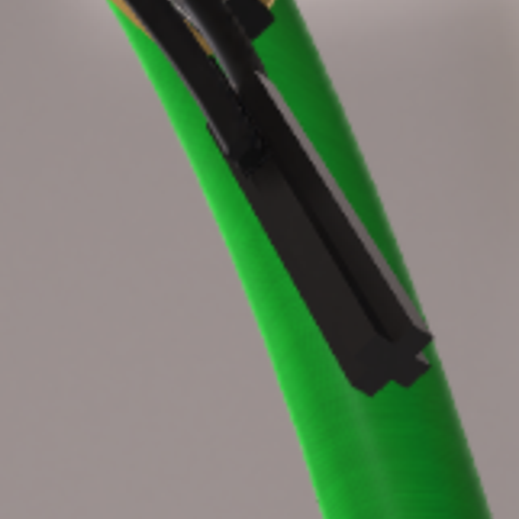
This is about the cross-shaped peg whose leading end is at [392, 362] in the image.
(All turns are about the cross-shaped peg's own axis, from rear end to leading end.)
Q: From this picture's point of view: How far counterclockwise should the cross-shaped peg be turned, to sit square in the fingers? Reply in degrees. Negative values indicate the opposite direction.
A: -8

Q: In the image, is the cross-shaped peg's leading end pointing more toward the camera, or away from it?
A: Toward

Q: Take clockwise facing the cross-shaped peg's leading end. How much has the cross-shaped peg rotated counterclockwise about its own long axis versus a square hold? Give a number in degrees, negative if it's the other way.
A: 8
